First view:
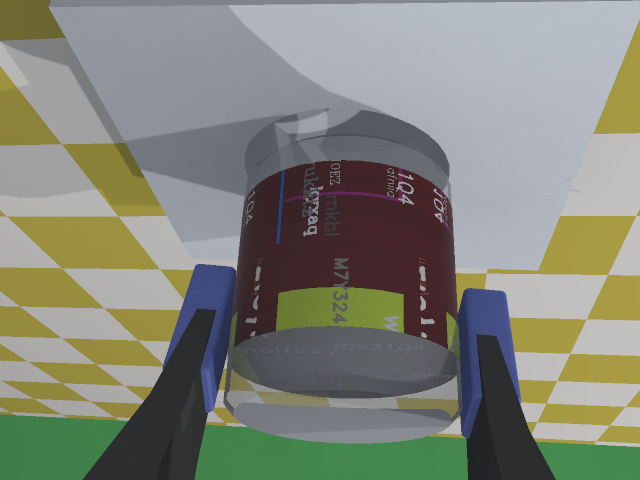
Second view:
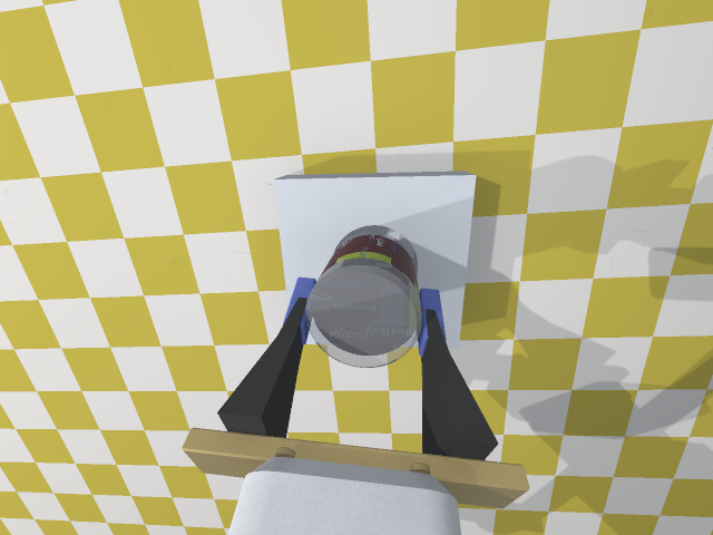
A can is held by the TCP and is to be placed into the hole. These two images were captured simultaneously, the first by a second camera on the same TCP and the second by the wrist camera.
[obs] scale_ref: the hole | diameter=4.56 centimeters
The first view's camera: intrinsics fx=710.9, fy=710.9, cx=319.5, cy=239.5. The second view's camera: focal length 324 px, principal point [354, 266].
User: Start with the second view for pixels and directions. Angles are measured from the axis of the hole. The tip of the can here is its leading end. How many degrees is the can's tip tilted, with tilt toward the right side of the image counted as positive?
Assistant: 2°
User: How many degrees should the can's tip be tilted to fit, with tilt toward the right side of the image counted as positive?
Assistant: -2°
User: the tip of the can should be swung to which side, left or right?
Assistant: left
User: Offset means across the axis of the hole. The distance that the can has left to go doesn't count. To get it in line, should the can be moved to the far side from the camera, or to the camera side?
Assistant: To the camera side, 1 mm.
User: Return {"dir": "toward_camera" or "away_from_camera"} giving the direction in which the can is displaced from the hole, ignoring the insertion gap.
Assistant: {"dir": "away_from_camera"}
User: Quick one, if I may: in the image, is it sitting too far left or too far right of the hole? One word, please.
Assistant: left
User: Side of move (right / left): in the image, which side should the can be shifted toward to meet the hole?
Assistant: Right
